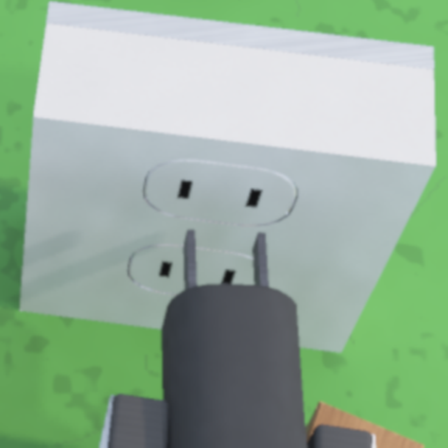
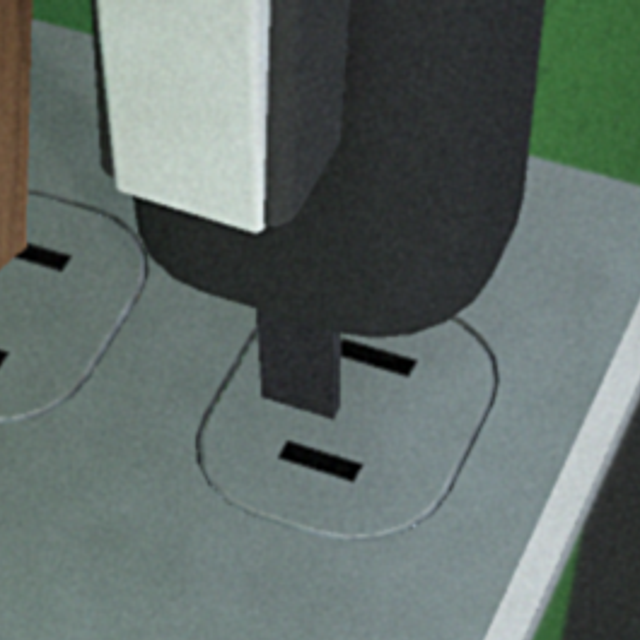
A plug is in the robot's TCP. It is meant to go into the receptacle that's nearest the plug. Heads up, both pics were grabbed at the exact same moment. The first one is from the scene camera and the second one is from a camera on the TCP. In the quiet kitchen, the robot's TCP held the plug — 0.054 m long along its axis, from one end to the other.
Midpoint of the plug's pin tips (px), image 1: (223, 237)
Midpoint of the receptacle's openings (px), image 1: (219, 193)
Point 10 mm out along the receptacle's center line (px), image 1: (216, 242)
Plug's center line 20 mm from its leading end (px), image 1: (228, 339)
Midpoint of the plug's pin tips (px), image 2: (330, 345)
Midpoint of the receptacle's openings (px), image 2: (348, 408)
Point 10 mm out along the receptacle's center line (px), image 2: (352, 322)
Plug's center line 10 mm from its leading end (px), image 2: (329, 259)
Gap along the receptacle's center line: 8.2 mm
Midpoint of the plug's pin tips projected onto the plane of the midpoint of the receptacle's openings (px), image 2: (328, 415)
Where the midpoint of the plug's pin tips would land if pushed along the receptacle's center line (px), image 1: (226, 198)
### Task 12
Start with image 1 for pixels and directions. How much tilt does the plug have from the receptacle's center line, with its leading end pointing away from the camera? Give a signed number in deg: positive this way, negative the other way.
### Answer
-0.7
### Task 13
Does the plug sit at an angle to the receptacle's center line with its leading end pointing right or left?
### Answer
Left
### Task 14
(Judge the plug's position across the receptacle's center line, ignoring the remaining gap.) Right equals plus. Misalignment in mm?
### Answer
1.3 mm
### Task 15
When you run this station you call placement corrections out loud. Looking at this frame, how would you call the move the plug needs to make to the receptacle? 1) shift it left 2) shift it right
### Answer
1
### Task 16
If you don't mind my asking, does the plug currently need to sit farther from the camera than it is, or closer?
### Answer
closer
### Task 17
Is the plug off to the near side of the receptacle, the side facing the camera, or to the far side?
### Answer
far
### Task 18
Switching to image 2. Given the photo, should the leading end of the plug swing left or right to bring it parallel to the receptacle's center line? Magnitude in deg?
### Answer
2.0 deg left
